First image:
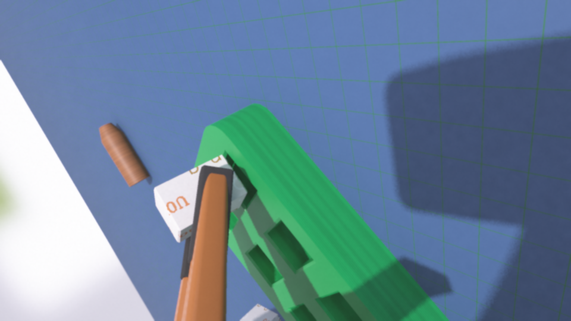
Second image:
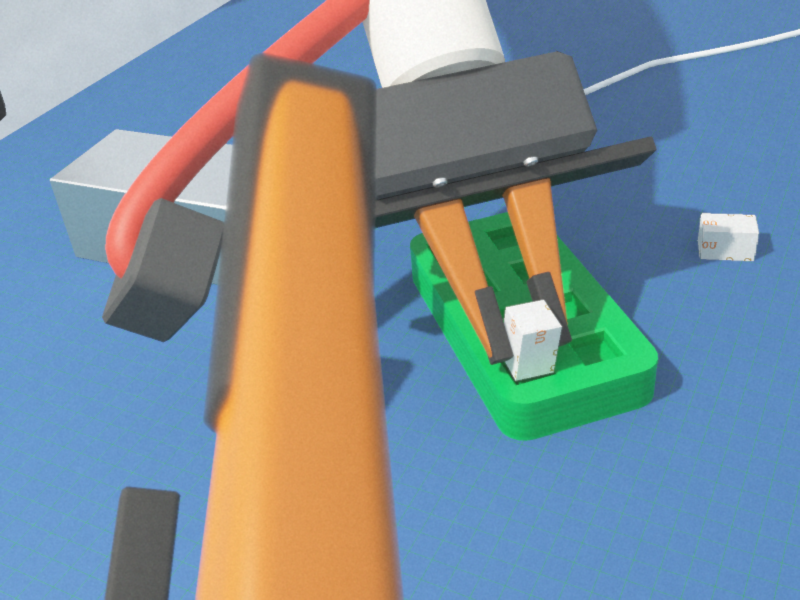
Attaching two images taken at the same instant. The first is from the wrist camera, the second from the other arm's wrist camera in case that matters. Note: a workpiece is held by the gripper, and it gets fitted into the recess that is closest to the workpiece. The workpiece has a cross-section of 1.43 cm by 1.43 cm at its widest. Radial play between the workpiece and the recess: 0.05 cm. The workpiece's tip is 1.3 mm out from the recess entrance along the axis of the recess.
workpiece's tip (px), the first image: (232, 181)
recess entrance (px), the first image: (235, 181)
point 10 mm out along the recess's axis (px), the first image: (210, 198)
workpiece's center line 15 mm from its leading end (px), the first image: (189, 204)
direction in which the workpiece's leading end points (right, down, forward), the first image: [0.78, -0.43, 0.46]
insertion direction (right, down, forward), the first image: [0.70, -0.46, 0.54]
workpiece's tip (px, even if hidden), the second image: (526, 363)
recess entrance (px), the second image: (527, 364)
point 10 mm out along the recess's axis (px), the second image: (527, 343)
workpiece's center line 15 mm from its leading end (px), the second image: (531, 332)
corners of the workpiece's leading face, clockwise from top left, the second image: (501, 354), (535, 347), (551, 372), (516, 380)
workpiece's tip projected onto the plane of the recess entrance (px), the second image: (526, 366)
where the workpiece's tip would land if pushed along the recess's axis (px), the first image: (235, 179)

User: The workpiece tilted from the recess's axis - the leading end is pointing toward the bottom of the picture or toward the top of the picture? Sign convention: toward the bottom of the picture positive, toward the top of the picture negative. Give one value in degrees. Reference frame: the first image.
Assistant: 4

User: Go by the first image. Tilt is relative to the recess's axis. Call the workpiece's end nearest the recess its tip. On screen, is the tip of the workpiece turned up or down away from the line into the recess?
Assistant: down

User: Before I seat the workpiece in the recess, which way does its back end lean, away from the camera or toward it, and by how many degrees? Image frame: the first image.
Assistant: Away from the camera, by 5 degrees.

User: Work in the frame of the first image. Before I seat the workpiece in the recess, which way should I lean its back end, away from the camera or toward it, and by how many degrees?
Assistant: Toward the camera, by 5 degrees.

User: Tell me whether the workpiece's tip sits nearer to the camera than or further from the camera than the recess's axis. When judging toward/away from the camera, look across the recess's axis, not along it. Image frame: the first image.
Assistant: nearer

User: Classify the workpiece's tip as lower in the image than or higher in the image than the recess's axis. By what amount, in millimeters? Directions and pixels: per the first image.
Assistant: 1 mm higher

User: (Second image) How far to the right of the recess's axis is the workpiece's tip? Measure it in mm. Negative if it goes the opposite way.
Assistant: 0

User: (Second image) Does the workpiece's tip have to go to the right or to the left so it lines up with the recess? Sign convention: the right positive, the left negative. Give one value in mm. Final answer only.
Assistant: 0
